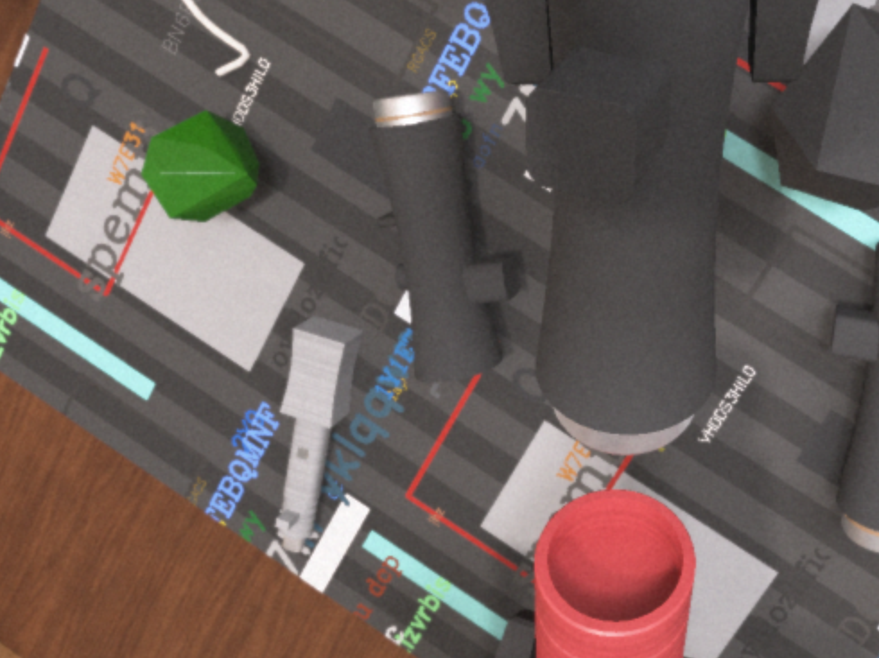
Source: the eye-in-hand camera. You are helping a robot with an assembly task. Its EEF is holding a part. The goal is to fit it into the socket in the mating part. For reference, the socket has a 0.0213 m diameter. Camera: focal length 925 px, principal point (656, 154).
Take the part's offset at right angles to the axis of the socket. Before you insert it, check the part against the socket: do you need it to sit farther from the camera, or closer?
Closer

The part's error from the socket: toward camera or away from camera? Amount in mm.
Away from camera, 6.3 mm.

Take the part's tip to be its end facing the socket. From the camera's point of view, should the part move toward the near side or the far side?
Toward the near side.
